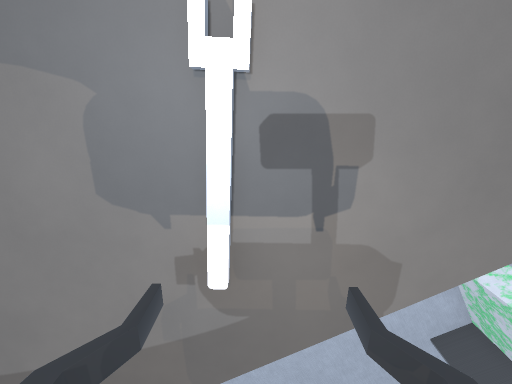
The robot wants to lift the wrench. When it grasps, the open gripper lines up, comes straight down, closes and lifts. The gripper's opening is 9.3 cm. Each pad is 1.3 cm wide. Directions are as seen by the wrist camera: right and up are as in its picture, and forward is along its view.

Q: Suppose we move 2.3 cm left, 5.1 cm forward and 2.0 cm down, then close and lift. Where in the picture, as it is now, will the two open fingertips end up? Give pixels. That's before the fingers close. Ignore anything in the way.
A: [156, 293] and [287, 295]

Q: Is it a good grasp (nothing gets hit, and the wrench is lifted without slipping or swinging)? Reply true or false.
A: false

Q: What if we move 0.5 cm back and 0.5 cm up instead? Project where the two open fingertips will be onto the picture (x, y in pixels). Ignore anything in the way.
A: [158, 287] and [350, 291]
